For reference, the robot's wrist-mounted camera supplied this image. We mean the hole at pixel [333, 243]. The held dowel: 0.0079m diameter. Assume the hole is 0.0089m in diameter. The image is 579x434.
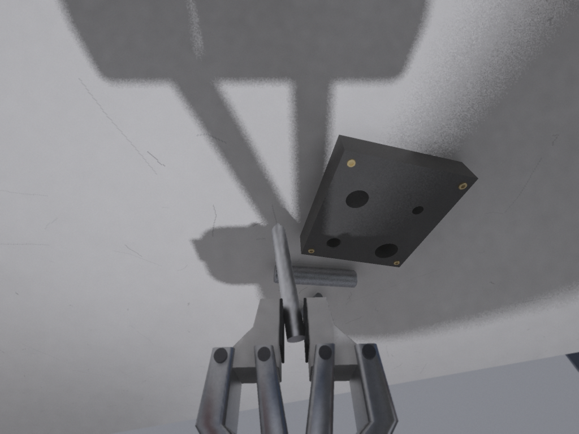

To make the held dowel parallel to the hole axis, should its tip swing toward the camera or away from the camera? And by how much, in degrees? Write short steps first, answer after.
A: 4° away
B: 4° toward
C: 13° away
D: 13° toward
Tip at (277, 224)
50 mm back along its center line: (291, 306)
If it were straight, that would be at (275, 305)
The difference has a component of 3.7 px away from the camera
At about 1.13 px/mm, that's 3.7 / 1.13 = 3.3 mm
Its rear end leans asin(3.3 / 50) = 4° that way, so its tip points toward the camera
=> A

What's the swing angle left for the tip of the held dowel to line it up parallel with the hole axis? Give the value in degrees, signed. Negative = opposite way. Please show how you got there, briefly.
Tip at (277, 224)
50 mm back along its center line: (291, 306)
If it were straight, that would be at (275, 305)
The difference has a component of 15.2 px right
At about 2.26 px/mm, that's 15.2 / 2.26 = 6.7 mm
Its rear end leans asin(6.7 / 50) = 8° that way, so its tip points left
=> -8

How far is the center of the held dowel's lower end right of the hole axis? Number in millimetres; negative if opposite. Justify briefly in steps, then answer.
Tip at (277, 224), hole at (333, 243)
Gap along the axis ≈ 2.6 mm
Pushed straight in, it lands at (277, 221)
Its miss has a component of 54.1 px left
Scale that way ≈ 1.62 px/mm
Offset = 54.1 / 1.62 = 33.4 mm
=> -33.4

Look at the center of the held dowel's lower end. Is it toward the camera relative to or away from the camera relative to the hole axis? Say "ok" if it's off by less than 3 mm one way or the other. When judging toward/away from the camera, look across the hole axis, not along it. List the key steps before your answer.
Tip at (277, 224), hole at (333, 243)
Gap along the axis ≈ 2.6 mm
Pushed straight in, it lands at (277, 221)
Its miss has a component of 26.5 px toward the camera
Scale that way ≈ 1.11 px/mm
Offset = 26.5 / 1.11 = 23.9 mm
=> toward
